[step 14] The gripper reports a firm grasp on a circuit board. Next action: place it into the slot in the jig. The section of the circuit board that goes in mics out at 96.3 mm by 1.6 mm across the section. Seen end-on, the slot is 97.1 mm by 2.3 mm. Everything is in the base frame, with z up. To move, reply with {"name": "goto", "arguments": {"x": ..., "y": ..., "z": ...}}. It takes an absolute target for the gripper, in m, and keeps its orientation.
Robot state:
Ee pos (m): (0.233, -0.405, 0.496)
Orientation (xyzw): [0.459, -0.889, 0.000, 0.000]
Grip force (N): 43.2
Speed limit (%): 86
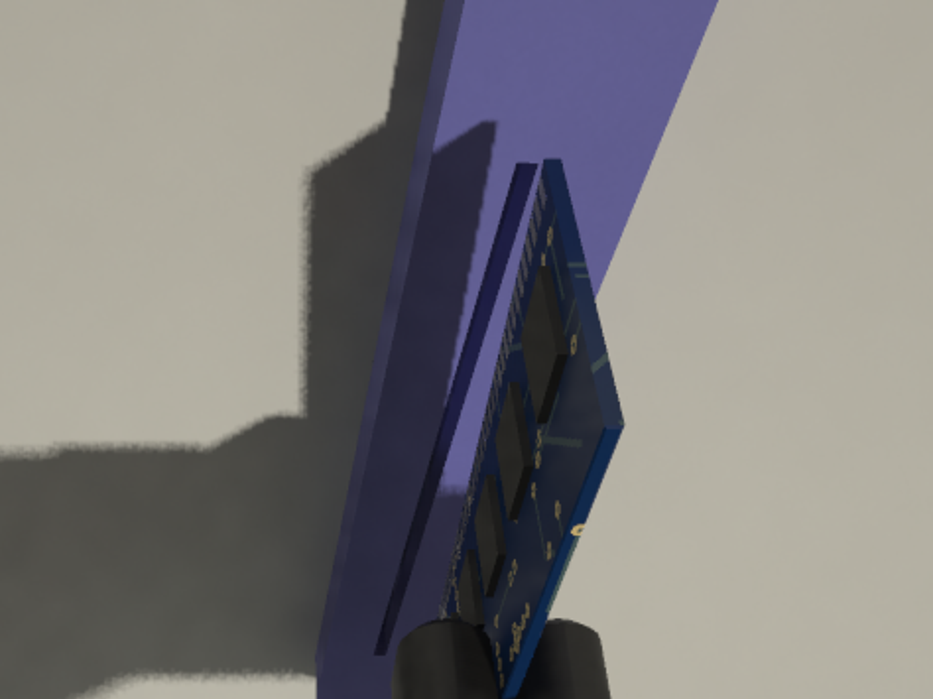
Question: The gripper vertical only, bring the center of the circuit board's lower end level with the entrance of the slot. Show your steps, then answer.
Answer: Now at (0.233, -0.405, 0.496)
Move by (0.000, 0.000, -0.010)
x: 0.233 + 0.000 = 0.233
y: -0.405 + 0.000 = -0.405
z: 0.496 - 0.010 = 0.486
Final answer: {"name": "goto", "arguments": {"x": 0.233, "y": -0.405, "z": 0.486}}
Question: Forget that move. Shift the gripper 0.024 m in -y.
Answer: {"name": "goto", "arguments": {"x": 0.233, "y": -0.429, "z": 0.496}}
